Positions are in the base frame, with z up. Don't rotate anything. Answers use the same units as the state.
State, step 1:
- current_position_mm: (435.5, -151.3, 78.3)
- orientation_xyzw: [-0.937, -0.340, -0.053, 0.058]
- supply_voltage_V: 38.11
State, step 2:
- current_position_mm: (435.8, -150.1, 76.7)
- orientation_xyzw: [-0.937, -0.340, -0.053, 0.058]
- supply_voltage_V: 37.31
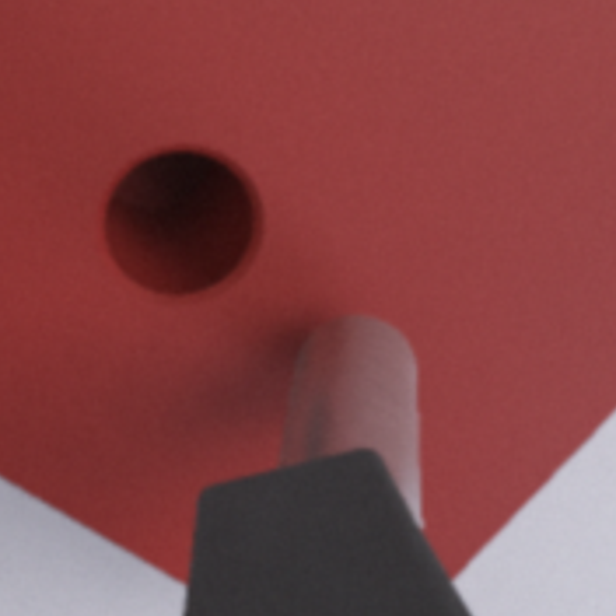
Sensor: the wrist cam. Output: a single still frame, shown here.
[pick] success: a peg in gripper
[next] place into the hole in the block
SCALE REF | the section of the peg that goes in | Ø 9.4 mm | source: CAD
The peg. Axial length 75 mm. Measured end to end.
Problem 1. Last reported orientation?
[-0.937, -0.340, -0.053, 0.058]

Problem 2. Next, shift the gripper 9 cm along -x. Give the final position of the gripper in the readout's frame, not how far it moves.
(345.8, -150.1, 76.7)

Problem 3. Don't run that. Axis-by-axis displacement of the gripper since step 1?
(0.3, 1.2, -1.6)
